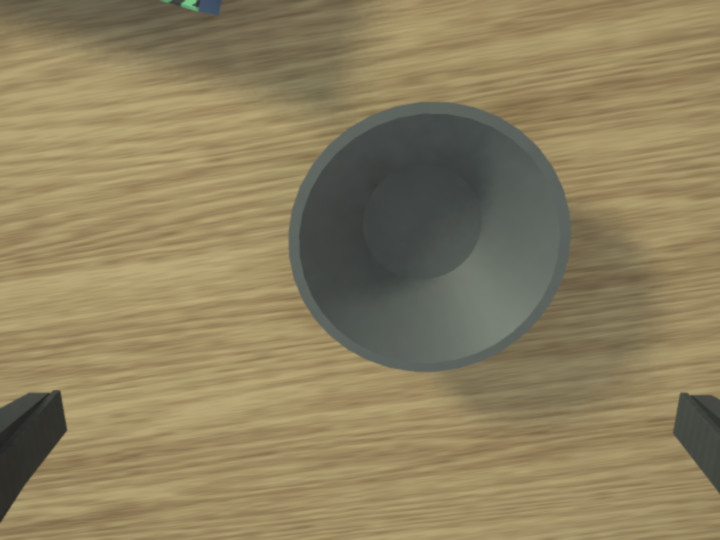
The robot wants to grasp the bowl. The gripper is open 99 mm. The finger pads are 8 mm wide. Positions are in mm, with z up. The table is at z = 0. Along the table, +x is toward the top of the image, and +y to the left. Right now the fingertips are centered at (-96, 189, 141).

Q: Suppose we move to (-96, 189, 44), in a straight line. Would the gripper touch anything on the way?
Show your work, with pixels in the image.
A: Path of the gripper's tip: (368, 411) to (368, 240)
Height above the table: 141 mm to 44 mm
Nothing is in the way.
Answer: No.

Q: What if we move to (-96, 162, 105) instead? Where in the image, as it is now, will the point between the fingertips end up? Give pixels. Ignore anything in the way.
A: (494, 322)

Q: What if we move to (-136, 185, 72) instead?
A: (379, 406)
